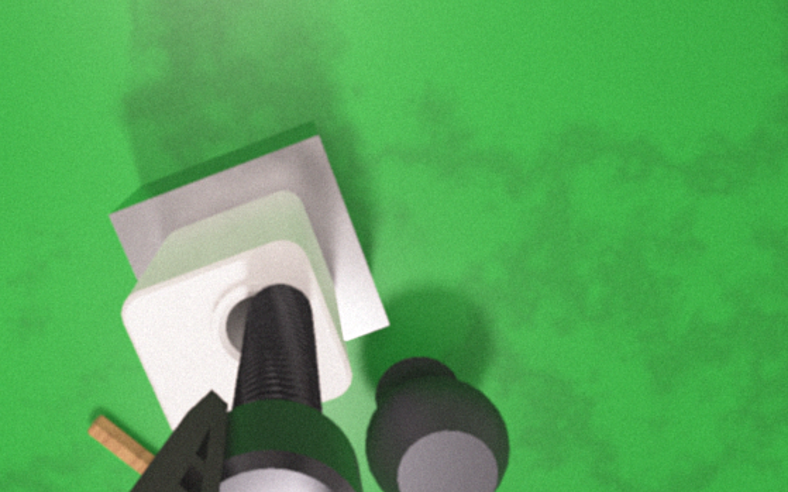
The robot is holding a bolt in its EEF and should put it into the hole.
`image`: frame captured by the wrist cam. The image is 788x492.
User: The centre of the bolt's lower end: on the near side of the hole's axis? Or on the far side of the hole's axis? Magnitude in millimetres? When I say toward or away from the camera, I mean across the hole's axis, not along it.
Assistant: 6.2 mm to the near side

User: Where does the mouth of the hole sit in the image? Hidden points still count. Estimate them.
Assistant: [259, 329]

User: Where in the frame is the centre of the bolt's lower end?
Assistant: [280, 313]

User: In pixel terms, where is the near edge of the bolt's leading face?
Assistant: [282, 284]

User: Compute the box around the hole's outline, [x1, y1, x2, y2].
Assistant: [224, 297, 293, 361]

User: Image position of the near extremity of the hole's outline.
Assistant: [261, 297]

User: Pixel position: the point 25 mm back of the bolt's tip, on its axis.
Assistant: [279, 347]

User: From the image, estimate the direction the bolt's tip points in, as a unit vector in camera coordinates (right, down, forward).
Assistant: [0.02, -0.22, 0.98]

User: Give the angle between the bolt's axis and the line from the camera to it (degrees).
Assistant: 20

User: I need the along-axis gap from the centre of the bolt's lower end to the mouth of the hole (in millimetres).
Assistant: 1.8

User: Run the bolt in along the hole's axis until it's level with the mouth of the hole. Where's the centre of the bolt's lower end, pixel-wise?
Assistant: [280, 311]

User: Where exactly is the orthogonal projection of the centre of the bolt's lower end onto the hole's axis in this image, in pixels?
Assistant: [258, 332]
